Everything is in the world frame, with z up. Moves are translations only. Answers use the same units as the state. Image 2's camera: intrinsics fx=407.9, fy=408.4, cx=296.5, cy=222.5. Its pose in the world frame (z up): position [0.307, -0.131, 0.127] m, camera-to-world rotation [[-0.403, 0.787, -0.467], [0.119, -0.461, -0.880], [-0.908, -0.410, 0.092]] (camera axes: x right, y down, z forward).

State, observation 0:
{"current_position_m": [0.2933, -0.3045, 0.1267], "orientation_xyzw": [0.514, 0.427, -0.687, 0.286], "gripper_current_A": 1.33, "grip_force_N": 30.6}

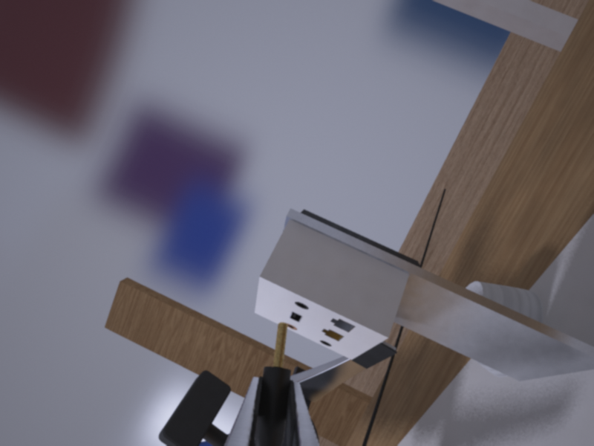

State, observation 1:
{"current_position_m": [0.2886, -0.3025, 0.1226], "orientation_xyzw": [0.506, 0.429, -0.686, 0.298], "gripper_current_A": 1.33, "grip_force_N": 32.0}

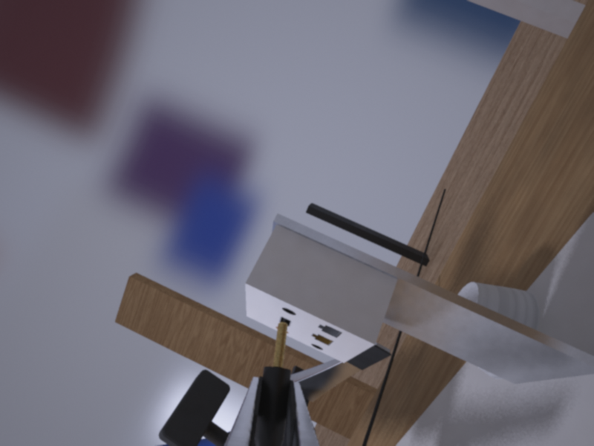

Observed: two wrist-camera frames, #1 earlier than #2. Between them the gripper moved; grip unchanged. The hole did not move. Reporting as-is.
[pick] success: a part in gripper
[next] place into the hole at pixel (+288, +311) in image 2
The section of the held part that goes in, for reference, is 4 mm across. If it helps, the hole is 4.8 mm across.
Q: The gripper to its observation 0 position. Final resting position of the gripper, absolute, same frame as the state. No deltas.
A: [0.2933, -0.3045, 0.1267]
